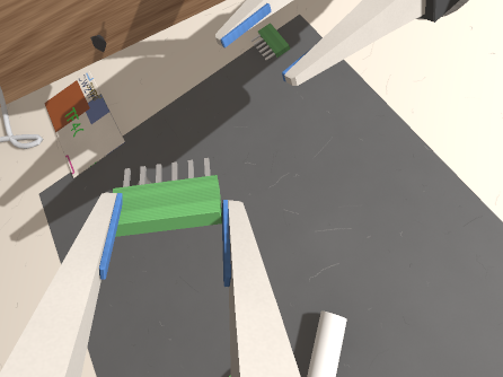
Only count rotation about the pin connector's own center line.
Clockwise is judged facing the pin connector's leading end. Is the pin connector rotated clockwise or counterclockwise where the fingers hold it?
clockwise

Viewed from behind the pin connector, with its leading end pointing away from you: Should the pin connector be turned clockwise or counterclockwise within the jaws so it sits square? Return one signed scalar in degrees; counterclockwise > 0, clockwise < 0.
-12.1
